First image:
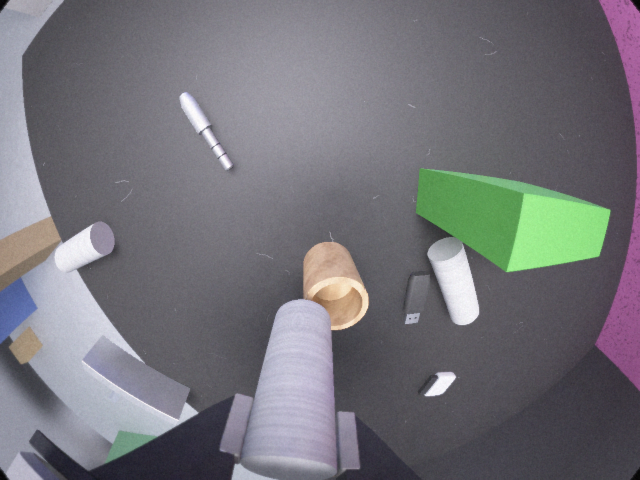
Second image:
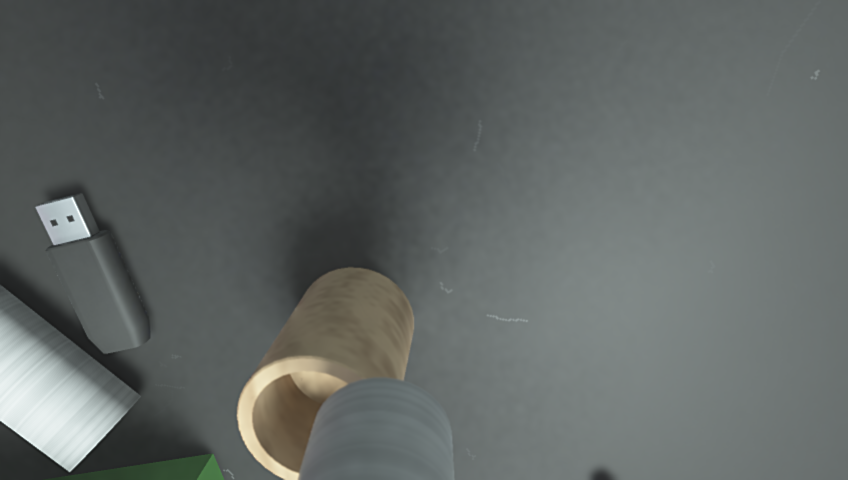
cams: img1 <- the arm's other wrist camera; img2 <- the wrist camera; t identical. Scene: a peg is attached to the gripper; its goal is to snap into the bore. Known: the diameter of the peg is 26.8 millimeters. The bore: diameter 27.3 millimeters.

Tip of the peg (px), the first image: (302, 322)
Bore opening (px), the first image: (336, 305)
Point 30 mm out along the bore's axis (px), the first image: (345, 346)
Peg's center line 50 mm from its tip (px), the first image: (293, 412)
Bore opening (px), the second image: (313, 426)
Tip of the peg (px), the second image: (382, 437)
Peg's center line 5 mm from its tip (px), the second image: (380, 454)
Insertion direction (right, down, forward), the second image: [0.08, -0.33, 0.94]
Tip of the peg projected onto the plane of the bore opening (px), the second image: (389, 406)
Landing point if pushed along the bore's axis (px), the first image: (302, 310)

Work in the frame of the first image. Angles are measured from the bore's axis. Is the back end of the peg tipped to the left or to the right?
left

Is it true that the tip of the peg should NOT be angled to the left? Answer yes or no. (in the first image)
no

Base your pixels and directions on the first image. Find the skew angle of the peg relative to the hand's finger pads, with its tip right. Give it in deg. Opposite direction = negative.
0

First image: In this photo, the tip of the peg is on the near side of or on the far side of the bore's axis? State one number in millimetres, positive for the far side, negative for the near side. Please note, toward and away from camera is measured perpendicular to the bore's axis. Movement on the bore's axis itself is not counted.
0.4

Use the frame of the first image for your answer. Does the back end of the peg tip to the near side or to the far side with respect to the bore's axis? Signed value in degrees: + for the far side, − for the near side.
-1

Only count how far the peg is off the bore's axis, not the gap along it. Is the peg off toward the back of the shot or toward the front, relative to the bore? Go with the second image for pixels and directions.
Toward the front

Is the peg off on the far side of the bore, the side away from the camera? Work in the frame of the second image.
No
